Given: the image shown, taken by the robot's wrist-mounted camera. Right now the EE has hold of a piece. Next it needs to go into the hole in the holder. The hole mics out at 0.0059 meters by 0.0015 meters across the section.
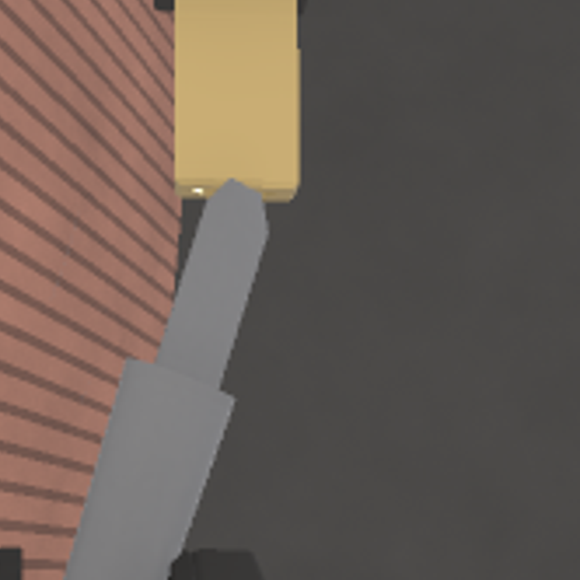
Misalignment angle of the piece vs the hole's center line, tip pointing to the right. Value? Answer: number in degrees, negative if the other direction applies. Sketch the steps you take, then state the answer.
Tip at x=243, y=185
20 mm back along its center line: x=153, y=467
If it were straight, that would be at x=238, y=483
The difference has a component of 85.7 px to the left
At about 15.32 px/mm, that's 85.7 / 15.32 = 5.6 mm
Its rear end leans asin(5.6 / 20) = 16° that way, so its tip points to the right
=> 16
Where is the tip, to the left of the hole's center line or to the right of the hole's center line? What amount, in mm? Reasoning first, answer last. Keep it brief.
Tip at x=243, y=185, hole at x=235, y=193
Gap along the axis ≈ 0.5 mm
Pushed straight in, it lands at x=243, y=179
Its miss has a component of 8.1 px to the right
Scale that way ≈ 14.74 px/mm
Offset = 8.1 / 14.74 = 0.5 mm
=> 0.5 mm right
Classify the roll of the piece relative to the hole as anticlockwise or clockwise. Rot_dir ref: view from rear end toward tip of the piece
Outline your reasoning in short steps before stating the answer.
Across its tip, its midline runs from x=228, y=177 to x=258, y=193
Matched to the hole, that would run from x=224, y=179 to x=263, y=191
So it's rolled about 36° clockwise
=> Clockwise
